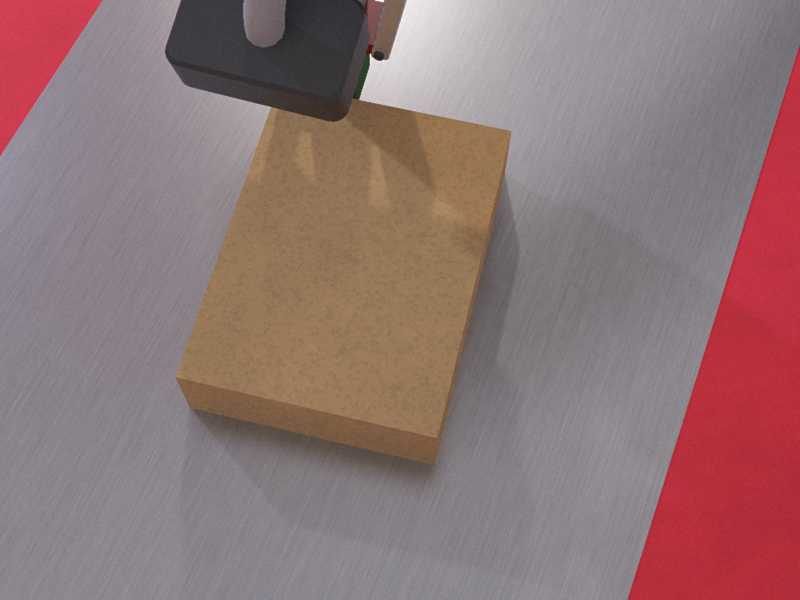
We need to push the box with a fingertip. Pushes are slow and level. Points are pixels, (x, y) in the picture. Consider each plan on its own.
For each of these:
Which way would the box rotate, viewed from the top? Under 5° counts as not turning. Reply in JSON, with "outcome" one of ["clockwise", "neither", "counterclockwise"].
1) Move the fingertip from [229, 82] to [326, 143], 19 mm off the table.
{"outcome": "clockwise"}
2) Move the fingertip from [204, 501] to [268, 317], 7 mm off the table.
{"outcome": "clockwise"}
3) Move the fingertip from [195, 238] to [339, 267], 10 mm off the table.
{"outcome": "neither"}
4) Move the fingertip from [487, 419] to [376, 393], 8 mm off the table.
{"outcome": "clockwise"}
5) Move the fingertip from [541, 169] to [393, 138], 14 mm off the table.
{"outcome": "counterclockwise"}
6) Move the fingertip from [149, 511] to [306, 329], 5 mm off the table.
{"outcome": "neither"}
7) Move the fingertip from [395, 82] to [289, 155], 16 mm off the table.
{"outcome": "counterclockwise"}
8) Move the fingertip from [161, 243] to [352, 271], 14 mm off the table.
{"outcome": "neither"}
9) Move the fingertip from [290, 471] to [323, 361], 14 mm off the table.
{"outcome": "neither"}
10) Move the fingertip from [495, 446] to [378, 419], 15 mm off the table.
{"outcome": "clockwise"}
